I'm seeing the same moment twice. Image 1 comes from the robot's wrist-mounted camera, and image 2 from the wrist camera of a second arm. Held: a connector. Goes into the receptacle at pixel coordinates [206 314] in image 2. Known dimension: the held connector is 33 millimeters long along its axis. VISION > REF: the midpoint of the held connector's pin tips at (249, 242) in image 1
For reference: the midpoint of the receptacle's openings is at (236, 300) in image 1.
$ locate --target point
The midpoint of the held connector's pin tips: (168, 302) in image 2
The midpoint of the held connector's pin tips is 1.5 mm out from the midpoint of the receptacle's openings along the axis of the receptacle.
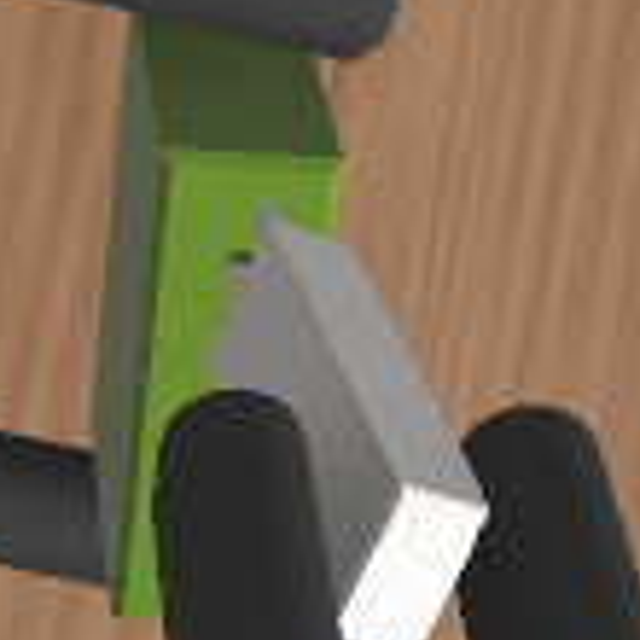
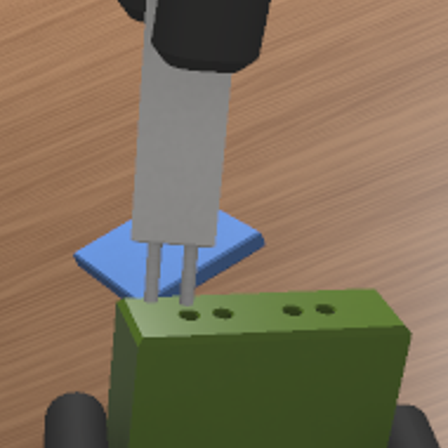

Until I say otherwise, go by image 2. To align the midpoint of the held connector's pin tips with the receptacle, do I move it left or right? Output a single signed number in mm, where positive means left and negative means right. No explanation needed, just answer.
-3.8
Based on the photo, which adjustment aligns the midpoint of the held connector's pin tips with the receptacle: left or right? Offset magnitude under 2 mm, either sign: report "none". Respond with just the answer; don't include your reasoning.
Right
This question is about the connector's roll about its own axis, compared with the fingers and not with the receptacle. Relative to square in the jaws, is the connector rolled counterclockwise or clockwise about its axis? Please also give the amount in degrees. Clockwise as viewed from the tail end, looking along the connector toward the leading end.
18° clockwise
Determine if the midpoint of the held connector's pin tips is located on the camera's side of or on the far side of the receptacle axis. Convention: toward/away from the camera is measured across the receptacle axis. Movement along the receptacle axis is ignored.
Camera's side
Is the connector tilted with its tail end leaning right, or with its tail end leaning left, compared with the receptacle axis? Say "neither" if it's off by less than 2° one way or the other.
neither
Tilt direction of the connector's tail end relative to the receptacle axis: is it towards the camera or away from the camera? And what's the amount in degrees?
7° away
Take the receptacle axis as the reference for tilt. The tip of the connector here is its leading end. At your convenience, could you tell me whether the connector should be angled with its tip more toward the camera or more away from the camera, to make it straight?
Away
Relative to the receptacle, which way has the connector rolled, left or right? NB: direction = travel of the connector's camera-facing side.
Left
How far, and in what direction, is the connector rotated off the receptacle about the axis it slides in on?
18 degrees clockwise
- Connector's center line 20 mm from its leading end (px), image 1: (338, 430)
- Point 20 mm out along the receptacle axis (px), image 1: (273, 485)
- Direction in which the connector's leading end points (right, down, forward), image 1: [-0.13, -0.51, 0.85]
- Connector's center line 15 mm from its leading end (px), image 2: (180, 150)
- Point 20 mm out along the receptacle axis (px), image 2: (230, 118)
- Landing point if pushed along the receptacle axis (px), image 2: (167, 315)
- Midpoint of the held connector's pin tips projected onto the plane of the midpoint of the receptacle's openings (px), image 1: (246, 231)
